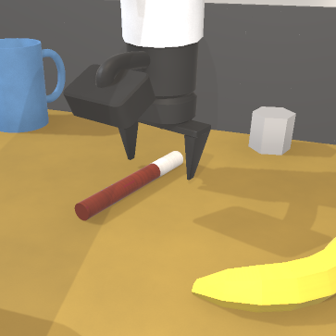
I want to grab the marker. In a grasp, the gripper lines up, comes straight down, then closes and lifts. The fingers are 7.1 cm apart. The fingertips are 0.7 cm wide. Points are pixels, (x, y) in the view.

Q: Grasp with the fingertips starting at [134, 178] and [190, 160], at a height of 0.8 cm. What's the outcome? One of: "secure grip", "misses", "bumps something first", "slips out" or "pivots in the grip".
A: bumps something first
